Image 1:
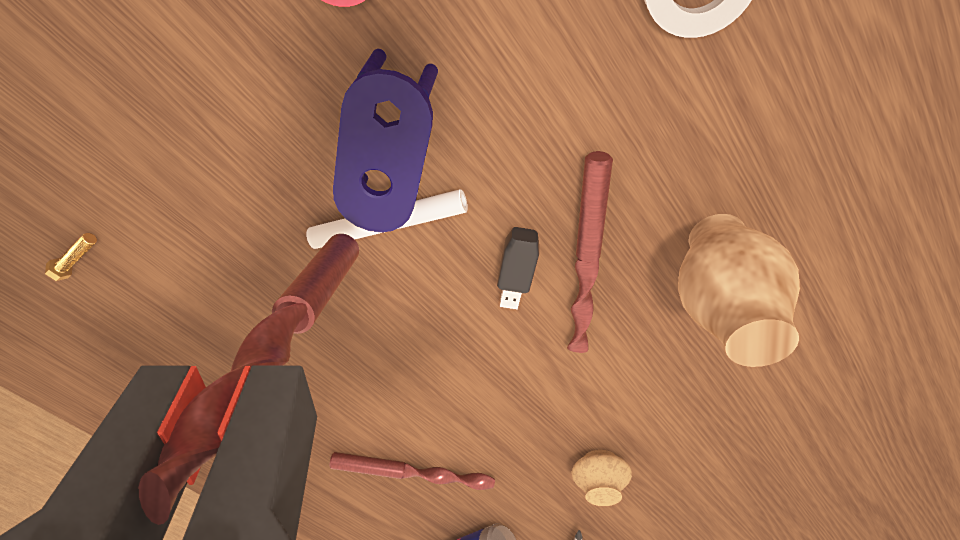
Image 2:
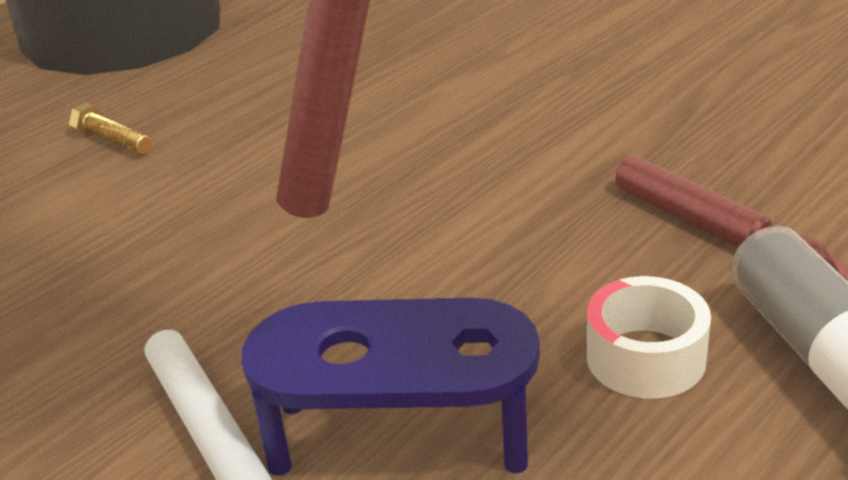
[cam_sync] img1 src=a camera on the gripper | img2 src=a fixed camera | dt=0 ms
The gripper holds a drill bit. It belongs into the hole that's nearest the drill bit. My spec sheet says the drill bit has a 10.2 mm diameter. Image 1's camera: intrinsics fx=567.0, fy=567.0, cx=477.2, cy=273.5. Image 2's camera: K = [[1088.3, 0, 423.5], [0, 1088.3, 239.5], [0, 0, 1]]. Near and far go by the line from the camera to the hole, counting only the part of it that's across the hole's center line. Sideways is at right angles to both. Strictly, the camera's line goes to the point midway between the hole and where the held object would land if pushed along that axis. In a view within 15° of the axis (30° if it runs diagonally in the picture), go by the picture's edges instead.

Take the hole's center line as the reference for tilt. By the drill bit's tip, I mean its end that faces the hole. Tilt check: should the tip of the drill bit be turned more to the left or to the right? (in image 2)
right
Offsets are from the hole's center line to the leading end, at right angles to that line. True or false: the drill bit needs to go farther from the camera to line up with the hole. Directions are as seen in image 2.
False
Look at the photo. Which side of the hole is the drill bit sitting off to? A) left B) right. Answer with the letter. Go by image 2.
A
